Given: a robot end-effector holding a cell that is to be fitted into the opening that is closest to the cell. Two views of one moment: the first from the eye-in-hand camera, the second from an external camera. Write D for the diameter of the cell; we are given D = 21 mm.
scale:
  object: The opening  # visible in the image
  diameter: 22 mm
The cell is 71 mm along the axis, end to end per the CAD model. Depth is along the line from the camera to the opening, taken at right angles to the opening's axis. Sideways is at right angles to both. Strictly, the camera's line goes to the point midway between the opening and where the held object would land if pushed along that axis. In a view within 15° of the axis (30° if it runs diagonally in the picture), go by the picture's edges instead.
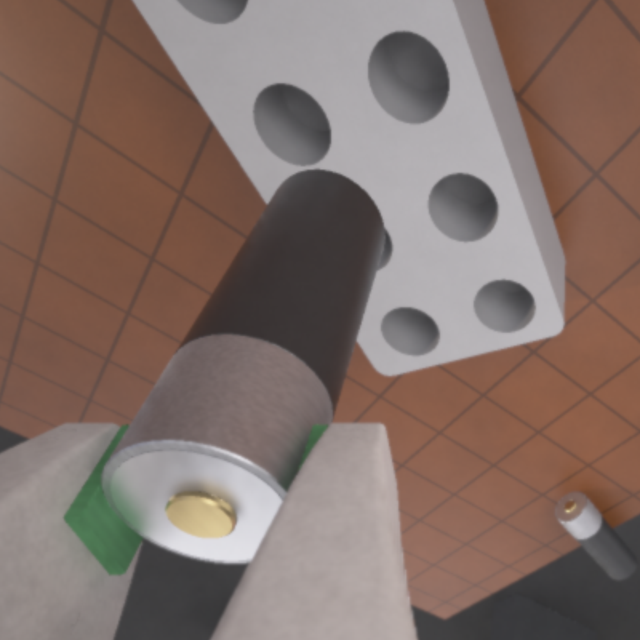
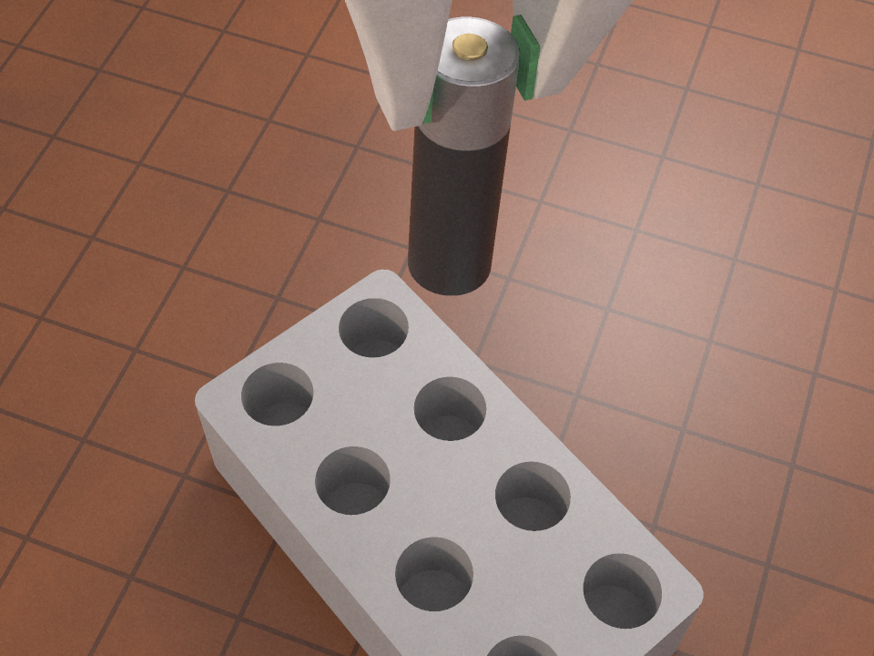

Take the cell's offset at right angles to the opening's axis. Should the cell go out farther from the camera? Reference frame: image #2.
Yes
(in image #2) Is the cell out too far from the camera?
No
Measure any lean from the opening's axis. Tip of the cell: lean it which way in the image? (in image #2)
Right
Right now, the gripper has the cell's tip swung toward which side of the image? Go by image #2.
Left
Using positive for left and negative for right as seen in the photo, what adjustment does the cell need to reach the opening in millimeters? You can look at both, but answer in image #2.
-1.5 mm
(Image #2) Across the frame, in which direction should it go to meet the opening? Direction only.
right
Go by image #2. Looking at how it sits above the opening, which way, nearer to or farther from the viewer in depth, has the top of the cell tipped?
Away from the viewer
